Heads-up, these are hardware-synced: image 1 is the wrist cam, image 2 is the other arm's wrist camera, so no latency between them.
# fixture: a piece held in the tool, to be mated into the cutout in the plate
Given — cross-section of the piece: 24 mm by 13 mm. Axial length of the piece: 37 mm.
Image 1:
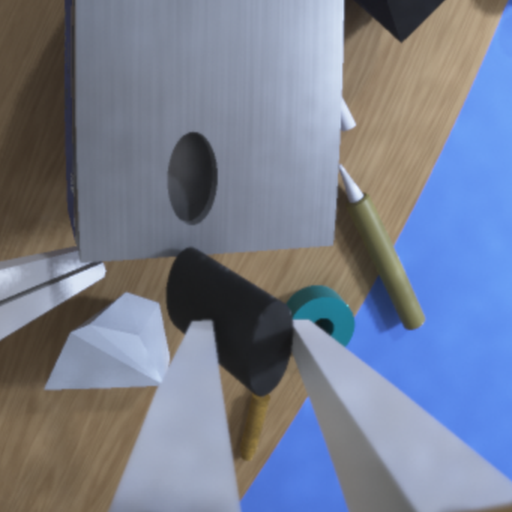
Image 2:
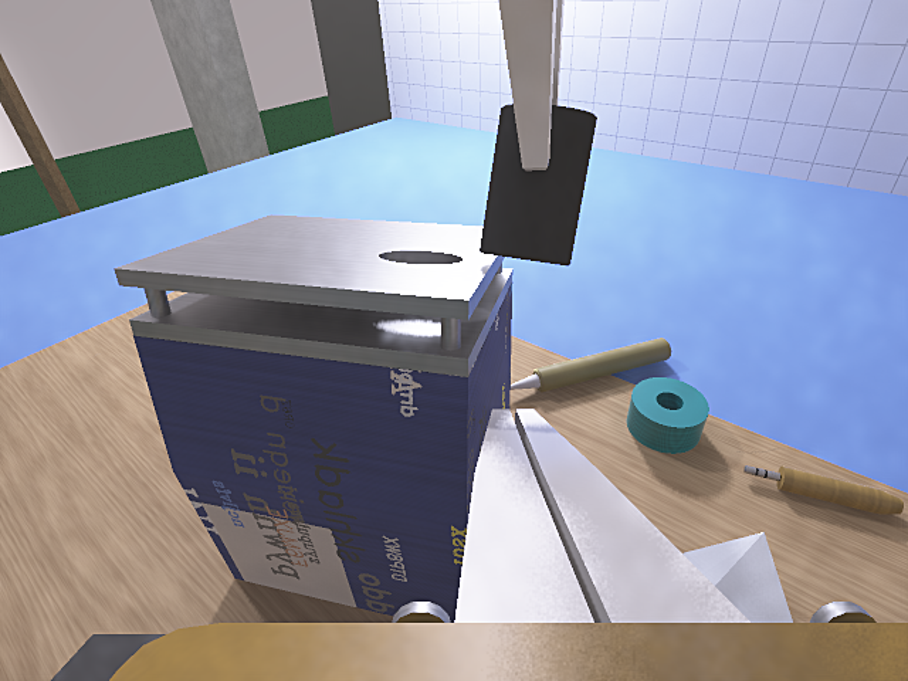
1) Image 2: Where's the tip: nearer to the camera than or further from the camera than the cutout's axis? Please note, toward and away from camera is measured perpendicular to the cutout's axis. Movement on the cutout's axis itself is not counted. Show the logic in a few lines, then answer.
Image 2: tip at (523, 259), cutout at (420, 257)
Image 1: tip at (186, 288), cutout at (192, 179)
Let g be the gap along the axis, d the offset away from image 2's camera, and s the offset to the right in image 2
s ≈ 27.9 mm
In image 2 it looks -1.1 mm out along the axis: 0.96 g + 0.27 d - 0.03 s = -1.1
In image 1 it looks 25.6 mm across the axis (down is positive): -0.7 d + 0.71 s = 25.6
Solving: g = 2.1 mm, d = -8.3 mm
=> Nearer

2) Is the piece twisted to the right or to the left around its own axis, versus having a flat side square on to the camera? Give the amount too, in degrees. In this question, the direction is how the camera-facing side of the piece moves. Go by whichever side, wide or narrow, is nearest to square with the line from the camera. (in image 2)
Left, 5°

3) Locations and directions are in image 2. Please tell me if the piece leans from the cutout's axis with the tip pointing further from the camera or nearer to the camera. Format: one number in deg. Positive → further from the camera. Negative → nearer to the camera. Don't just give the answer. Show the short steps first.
If it were straight, the piece would be seen about 74° from end-on
It's seen about 89° from end-on
Its back end leans 89 - 74 = 15° further from the camera, so its tip points nearer to the camera
=> -15

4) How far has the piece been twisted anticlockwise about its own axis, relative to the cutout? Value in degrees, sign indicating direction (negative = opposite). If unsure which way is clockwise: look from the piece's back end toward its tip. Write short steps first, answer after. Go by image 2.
Across its tip, its midline runs from (481, 253) to (567, 265)
Matched to the cutout, that would run from (481, 253) to (567, 265)
So it's rolled about 0°
=> 0

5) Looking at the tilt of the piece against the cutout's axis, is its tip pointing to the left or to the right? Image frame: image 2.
Left

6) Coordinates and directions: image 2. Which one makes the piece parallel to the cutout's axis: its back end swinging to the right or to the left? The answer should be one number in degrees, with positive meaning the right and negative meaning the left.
-8
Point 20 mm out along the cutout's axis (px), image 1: (216, 193)
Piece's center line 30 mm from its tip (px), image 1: (253, 338)
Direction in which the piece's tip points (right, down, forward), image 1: [-0.51, -0.30, 0.81]
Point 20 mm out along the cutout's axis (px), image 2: (418, 183)
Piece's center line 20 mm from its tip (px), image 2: (536, 180)
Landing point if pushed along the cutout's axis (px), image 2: (523, 266)
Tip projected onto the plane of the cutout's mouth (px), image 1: (184, 286)

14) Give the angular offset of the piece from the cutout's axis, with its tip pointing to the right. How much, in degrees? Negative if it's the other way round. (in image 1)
-16
